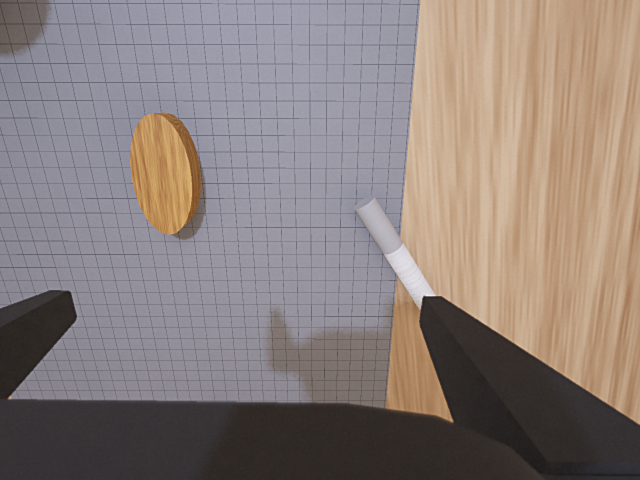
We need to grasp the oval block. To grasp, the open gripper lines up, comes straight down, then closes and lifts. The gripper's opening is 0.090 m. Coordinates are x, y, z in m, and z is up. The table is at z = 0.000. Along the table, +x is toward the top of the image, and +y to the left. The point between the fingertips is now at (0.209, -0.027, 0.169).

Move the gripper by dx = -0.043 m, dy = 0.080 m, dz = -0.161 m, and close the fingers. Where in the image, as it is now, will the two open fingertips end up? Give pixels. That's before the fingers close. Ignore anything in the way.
(118, 239) and (244, 241)

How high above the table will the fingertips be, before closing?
0.008 m

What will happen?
The fingers miss it, and close on air.

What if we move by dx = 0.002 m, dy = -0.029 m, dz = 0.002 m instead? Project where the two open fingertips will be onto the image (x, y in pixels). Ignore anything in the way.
(179, 301) and (536, 307)

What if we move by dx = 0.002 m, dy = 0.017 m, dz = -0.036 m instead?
(88, 247) and (346, 251)

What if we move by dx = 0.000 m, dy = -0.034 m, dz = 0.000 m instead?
(205, 304) and (550, 309)

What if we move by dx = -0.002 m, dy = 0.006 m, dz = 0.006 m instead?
(37, 325) and (403, 330)
